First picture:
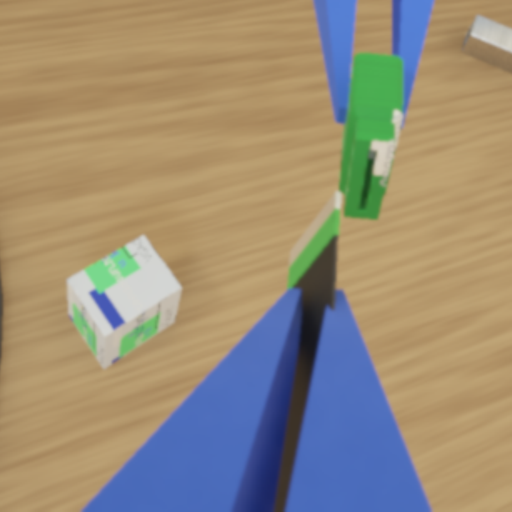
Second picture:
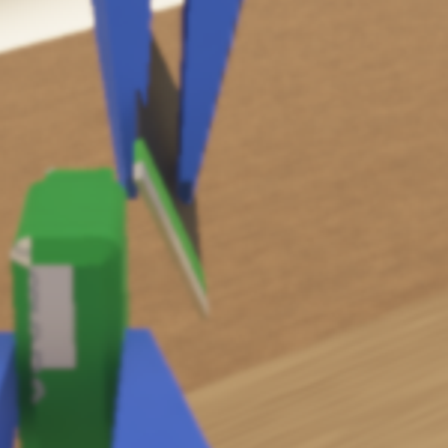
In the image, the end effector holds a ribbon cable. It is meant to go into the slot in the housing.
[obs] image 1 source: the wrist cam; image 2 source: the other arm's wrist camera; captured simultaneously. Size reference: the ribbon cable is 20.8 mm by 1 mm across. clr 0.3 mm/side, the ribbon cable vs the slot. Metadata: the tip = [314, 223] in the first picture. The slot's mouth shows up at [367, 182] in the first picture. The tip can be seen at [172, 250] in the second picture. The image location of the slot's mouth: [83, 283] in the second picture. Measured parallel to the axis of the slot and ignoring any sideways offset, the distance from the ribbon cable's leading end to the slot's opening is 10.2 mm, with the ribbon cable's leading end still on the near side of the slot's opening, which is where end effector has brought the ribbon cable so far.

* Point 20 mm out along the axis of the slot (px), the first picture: [363, 270]
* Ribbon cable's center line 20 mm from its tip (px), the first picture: [308, 313]
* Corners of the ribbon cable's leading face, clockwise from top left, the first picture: [336, 190], [341, 192], [294, 252], [290, 251]
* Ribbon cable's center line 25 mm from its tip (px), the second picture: [167, 155]
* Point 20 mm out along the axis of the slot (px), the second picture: [93, 214]
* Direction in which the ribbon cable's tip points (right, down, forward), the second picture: [0.03, 0.31, -0.95]
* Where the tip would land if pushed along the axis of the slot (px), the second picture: [172, 288]
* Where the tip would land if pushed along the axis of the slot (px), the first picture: [319, 179]
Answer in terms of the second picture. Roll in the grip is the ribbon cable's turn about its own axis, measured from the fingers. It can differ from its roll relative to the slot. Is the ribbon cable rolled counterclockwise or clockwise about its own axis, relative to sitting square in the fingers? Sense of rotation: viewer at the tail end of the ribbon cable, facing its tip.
Clockwise
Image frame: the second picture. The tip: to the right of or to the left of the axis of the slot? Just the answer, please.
Right
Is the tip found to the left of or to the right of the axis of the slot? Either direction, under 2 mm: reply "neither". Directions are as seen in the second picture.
Right
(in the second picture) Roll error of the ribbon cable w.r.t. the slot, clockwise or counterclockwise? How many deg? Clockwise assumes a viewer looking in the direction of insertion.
21° clockwise
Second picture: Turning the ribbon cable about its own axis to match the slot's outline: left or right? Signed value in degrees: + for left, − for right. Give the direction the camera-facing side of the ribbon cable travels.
-21
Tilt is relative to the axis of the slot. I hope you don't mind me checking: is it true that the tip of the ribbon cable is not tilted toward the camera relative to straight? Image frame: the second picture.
Yes
